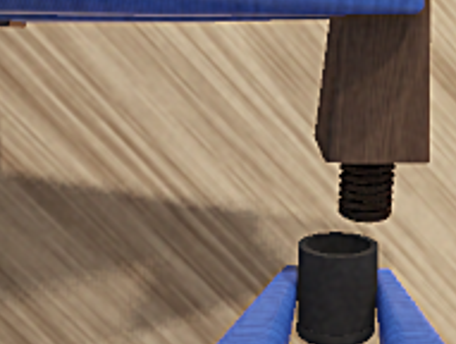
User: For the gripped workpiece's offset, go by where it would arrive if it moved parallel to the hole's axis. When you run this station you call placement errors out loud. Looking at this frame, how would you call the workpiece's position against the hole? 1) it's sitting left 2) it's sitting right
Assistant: 2
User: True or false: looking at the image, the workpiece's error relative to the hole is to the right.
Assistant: True
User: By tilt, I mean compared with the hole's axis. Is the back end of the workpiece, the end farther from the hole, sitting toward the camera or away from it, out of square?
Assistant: Toward the camera
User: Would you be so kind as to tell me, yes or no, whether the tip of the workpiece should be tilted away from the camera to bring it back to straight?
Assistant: No
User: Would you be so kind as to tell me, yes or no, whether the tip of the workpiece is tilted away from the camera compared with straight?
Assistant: Yes
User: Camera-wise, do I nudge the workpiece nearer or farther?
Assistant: nearer
